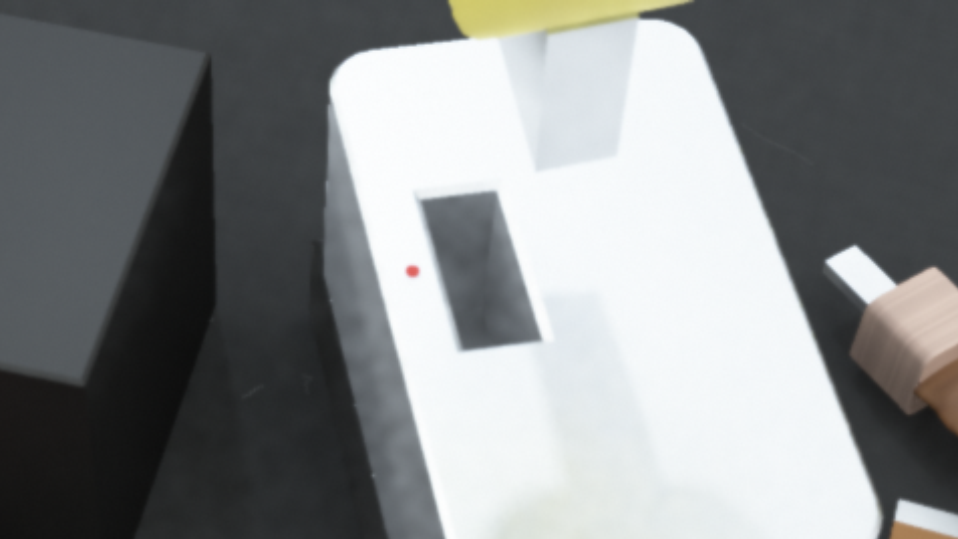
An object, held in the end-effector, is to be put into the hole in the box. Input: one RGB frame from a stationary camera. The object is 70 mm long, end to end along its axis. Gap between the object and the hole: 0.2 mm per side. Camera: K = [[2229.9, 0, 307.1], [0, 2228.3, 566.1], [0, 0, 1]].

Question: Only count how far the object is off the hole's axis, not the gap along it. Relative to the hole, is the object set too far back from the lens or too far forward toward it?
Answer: Too far back from the lens, 7.8 mm.

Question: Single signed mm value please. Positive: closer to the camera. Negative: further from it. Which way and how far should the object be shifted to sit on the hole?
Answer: 7.8

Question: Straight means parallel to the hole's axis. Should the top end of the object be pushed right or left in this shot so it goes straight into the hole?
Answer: Right.

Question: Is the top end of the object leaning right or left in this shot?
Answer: Left.

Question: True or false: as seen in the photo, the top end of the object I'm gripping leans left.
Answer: True

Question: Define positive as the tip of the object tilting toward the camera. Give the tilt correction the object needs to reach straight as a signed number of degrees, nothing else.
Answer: 11

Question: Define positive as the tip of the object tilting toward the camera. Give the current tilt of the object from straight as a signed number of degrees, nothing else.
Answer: -11

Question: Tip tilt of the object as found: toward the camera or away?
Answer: As found, the tip is tilted 11° away from the camera.

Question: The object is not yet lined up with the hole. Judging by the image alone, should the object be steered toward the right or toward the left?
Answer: Toward the left

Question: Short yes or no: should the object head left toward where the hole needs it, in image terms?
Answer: Yes
